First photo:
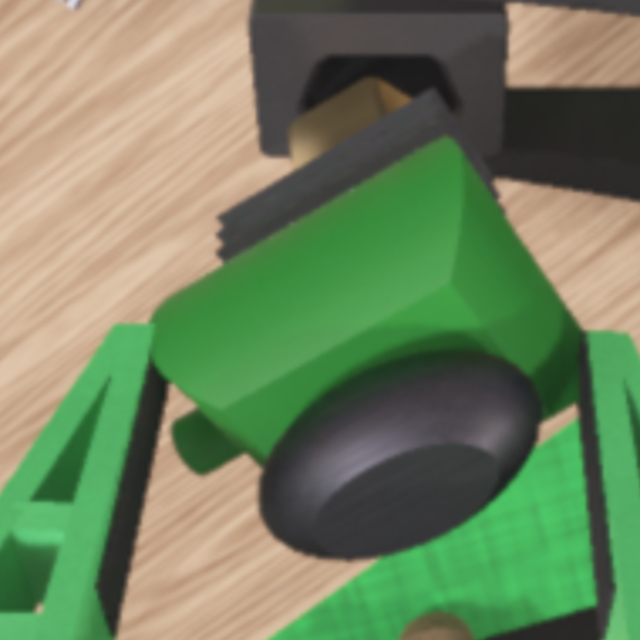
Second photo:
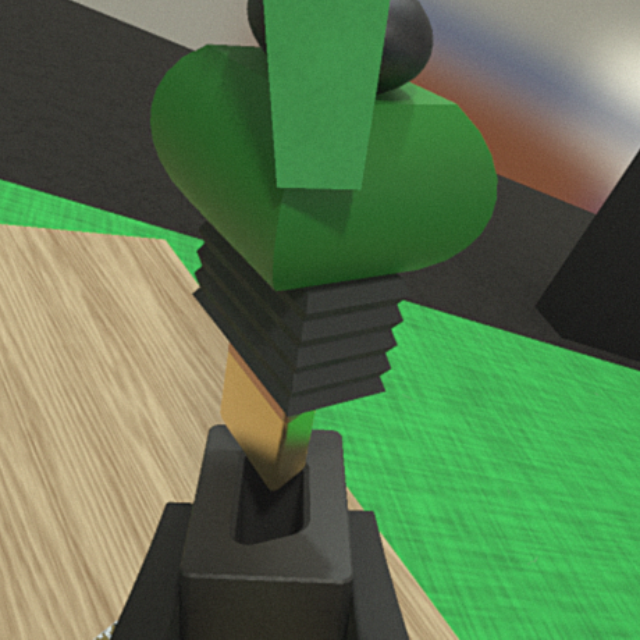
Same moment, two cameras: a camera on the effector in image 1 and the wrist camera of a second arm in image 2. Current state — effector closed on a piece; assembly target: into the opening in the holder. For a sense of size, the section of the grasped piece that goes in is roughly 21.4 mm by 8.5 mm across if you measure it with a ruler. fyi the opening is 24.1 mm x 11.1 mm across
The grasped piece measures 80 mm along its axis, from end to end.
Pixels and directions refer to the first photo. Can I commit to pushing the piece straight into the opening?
Not yet. Swing the piece's back end 5 degrees left and 5 degrees to the far side, pivoting on its tip. Turn it 31 degrees clockwise, as seen from its back end. Move the piece 5.6 mm right and 2.1 mm to the near side. Then guide it straight in.
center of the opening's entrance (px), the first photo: (380, 90)
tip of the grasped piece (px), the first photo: (344, 118)
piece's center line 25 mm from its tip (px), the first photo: (358, 207)
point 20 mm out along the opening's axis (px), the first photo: (381, 166)
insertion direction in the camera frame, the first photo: [-0.06, -0.66, 0.75]
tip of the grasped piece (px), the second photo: (264, 446)
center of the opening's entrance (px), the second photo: (272, 491)
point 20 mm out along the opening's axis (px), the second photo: (278, 390)
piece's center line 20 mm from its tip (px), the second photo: (279, 353)
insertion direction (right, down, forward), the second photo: [-0.07, 0.94, 0.34]
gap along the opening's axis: 5.1 mm
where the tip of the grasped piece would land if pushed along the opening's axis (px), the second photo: (263, 470)
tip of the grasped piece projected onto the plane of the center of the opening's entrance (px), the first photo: (344, 100)
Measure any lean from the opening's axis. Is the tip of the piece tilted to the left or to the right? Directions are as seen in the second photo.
The tip is tilted to the left.
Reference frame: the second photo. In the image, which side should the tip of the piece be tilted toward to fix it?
Right
